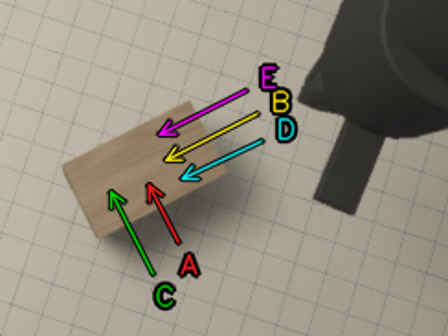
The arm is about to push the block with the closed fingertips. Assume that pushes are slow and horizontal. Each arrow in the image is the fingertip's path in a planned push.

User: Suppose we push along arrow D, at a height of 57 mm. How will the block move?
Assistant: It slides, and turns clockwise by about 15° (seen from above).
